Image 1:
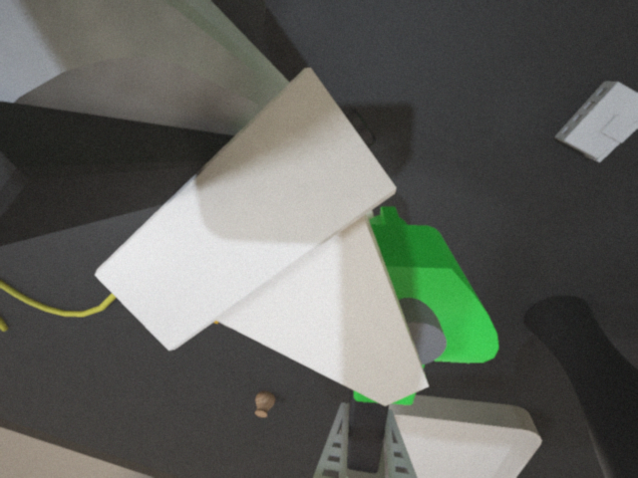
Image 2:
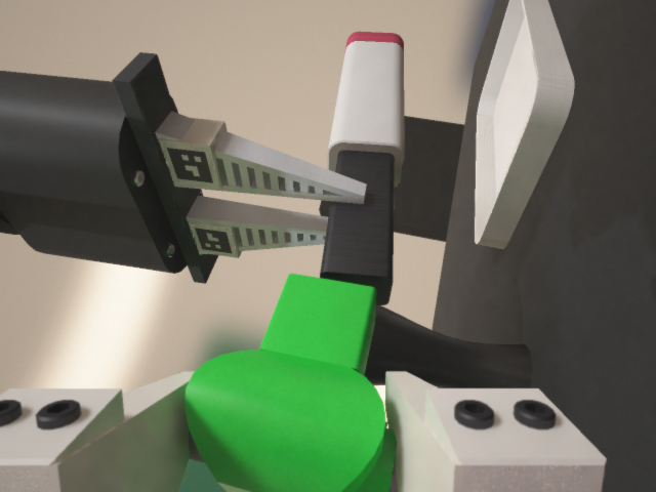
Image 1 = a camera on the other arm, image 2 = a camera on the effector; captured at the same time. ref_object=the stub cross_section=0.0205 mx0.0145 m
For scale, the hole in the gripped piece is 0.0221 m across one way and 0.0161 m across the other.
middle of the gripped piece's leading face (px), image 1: (379, 367)
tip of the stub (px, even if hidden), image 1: (371, 358)
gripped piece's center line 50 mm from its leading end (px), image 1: (398, 253)
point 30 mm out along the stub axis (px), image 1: (379, 294)
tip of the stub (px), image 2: (355, 289)
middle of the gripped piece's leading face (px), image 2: (333, 299)
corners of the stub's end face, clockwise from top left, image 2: (319, 270), (394, 277), (388, 306), (320, 299)
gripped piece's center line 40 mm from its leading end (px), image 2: (291, 440)
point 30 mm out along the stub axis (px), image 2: (346, 391)
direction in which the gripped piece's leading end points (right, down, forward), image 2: [0.25, -0.73, 0.63]
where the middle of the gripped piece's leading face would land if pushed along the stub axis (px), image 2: (334, 291)
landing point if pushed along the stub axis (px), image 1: (378, 372)
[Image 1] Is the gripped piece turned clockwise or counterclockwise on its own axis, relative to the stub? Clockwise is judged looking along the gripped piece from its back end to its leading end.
counterclockwise
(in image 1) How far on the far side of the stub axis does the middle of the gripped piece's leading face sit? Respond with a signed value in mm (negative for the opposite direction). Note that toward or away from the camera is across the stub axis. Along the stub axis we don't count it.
-6
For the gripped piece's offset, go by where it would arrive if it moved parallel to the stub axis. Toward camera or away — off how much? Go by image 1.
6 mm toward the camera.
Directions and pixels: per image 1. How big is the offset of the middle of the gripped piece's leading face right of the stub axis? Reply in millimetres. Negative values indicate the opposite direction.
+3
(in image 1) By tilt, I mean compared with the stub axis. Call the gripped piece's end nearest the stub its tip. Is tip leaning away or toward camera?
away
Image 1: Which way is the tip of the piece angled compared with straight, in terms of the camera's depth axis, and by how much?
Away from the camera, 8°
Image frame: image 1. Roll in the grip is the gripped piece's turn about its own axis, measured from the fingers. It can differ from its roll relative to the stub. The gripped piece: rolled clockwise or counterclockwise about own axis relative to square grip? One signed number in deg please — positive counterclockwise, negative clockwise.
+3
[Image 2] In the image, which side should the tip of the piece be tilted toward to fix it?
Left
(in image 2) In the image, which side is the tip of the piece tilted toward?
Right
